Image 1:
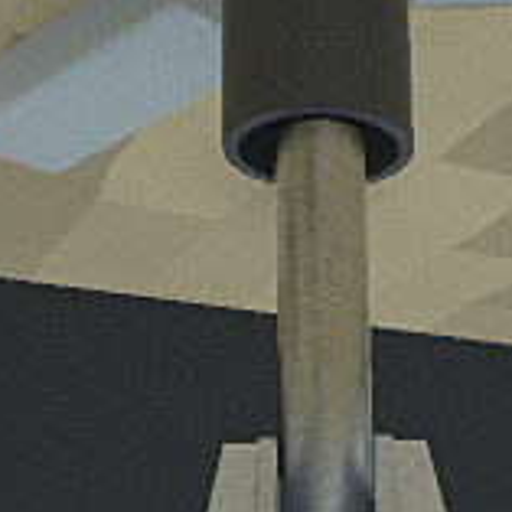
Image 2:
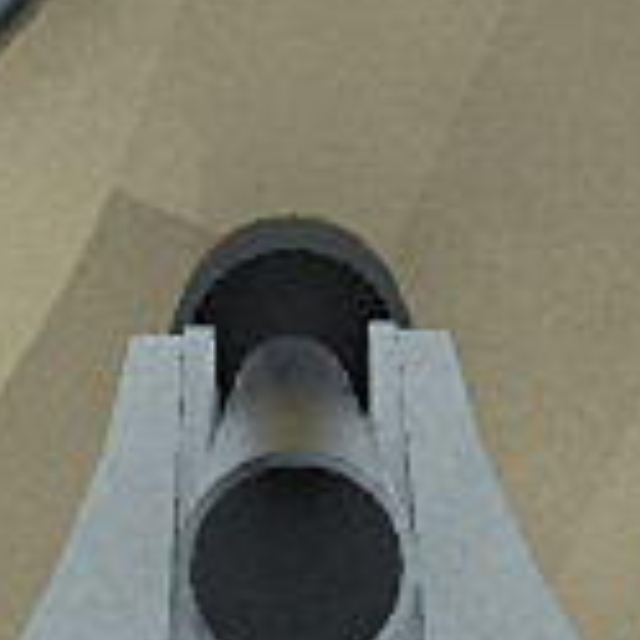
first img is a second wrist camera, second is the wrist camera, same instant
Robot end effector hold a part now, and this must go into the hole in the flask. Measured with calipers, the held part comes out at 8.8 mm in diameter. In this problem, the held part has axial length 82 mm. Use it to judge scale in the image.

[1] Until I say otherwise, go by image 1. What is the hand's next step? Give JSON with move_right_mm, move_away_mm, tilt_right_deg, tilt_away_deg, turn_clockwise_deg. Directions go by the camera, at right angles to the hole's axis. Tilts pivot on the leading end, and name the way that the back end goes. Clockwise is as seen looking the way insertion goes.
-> {"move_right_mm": -0.1, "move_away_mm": 3.1, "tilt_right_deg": 0, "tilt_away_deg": 0, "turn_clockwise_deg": 0}

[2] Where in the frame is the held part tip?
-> [320, 139]

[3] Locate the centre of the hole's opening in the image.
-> [319, 151]

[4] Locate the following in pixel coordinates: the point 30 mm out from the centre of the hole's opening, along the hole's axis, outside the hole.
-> [324, 442]

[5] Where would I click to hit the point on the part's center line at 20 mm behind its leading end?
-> [324, 334]

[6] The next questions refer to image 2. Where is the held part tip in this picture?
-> [291, 392]

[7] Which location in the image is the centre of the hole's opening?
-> [292, 352]

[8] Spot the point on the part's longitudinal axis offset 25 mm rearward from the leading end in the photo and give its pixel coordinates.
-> [292, 422]

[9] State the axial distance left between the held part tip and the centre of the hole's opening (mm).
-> 0.2

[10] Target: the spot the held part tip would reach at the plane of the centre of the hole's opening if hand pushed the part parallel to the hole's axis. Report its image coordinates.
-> [291, 392]

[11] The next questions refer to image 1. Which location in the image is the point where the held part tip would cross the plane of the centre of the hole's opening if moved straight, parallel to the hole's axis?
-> [320, 138]
